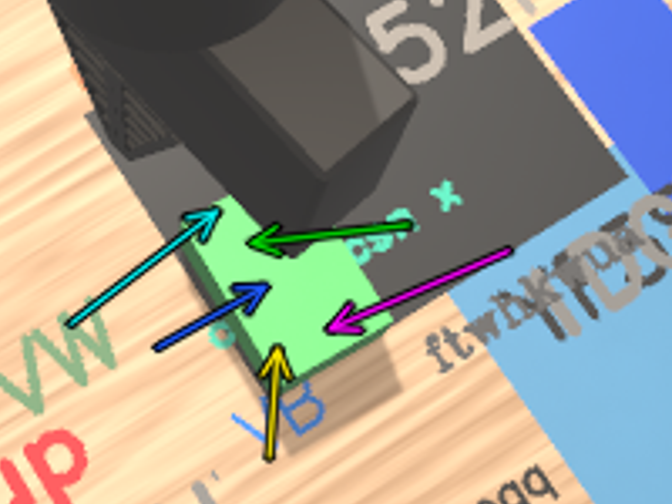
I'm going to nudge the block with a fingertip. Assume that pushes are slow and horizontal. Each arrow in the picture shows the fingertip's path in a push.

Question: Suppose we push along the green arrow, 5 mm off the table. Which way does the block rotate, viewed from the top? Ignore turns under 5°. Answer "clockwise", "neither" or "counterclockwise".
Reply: counterclockwise

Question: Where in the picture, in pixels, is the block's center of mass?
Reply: [282, 279]

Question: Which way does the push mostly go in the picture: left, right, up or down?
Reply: left

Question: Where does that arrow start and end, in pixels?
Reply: From [409, 224] to [252, 243]
